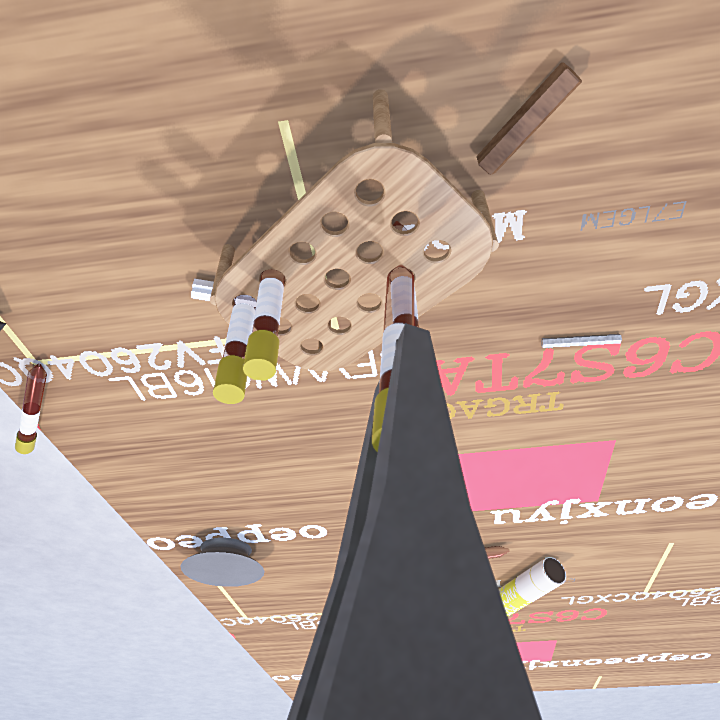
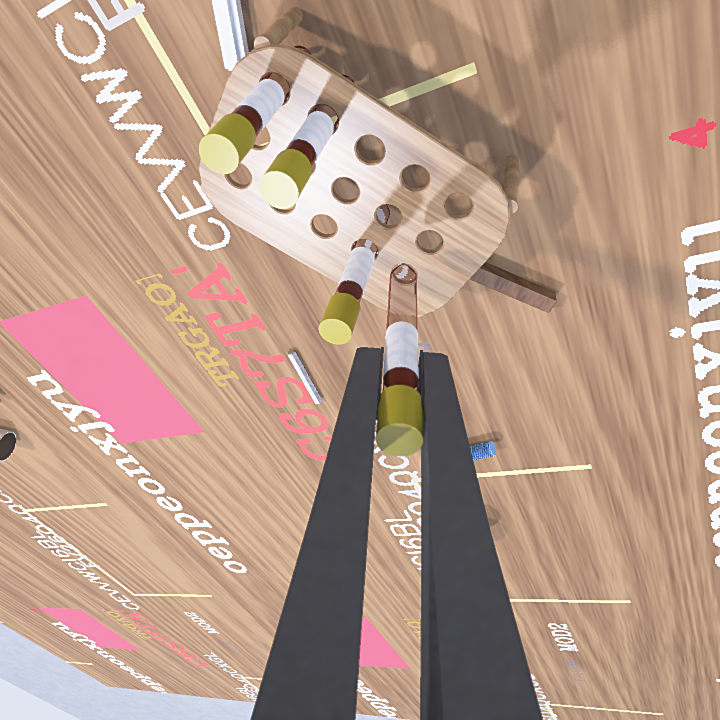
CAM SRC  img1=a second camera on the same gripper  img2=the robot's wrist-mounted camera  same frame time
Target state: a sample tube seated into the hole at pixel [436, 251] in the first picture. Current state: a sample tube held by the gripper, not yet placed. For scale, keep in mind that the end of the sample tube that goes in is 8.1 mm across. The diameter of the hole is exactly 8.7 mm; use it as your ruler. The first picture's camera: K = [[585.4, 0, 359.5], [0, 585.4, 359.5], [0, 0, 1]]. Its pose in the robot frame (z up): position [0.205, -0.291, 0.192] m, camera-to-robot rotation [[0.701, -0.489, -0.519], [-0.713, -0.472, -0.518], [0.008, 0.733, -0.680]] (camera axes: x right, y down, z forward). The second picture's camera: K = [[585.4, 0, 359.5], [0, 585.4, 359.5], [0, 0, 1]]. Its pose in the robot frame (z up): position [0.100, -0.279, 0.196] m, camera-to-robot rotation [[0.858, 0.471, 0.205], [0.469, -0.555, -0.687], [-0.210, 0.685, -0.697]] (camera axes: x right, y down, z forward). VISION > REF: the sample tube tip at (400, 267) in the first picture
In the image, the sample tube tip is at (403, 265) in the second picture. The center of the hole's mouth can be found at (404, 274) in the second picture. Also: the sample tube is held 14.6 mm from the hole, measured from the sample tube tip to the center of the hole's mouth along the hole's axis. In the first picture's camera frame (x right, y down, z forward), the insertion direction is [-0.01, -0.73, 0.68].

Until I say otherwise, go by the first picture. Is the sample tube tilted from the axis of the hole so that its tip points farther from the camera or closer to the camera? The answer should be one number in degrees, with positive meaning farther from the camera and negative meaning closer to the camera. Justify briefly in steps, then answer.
If it were straight, the sample tube would be seen about 38° from end-on
It's seen about 28° from end-on
Its rear end leans 38 - 28 = 10° closer to the camera, so its tip points farther from the camera
Final answer: +10
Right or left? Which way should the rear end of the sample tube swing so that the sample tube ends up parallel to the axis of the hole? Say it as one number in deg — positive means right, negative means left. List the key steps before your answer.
Tip at (400, 267)
30 mm back along its center line: (399, 321)
If it were straight, that would be at (406, 335)
The difference has a component of 5.4 px left
At about 3.7 px/mm, that's 5.4 / 3.7 = 1.5 mm
Its rear end leans asin(1.5 / 30) = 3° that way, so its tip points right
Final answer: +3
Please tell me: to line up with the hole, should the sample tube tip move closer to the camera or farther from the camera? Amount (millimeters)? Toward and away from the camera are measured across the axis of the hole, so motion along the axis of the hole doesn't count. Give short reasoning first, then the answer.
The first picture: tip at (400, 267), hole at (436, 251)
The second picture: tip at (403, 265), hole at (404, 274)
Let g be the gap along the axis, d the offset away from the first picture's camera, and s the offset to the right in the first picture
s ≈ -12.0 mm
In the first picture it looks 2.6 mm out along the axis: 0.61 g + 0.79 d + 0.04 s = 2.6
In the second picture it looks -0.9 mm across the axis (right is positive): -0.82 d + 0.57 s = -0.9
Solving: g = 14.4 mm, d = -7.2 mm
Final answer: 7.2 mm farther
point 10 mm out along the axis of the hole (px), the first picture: (439, 270)
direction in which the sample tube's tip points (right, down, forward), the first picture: [0.07, -0.61, 0.79]
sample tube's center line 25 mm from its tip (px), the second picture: (402, 309)
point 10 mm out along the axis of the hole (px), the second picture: (399, 292)
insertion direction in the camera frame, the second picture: [0.21, -0.69, 0.70]
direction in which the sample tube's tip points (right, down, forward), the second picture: [0.07, -0.61, 0.79]
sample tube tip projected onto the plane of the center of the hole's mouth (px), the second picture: (410, 240)
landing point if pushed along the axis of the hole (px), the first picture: (398, 239)
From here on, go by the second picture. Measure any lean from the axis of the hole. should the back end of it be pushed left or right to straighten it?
left
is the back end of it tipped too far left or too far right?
right
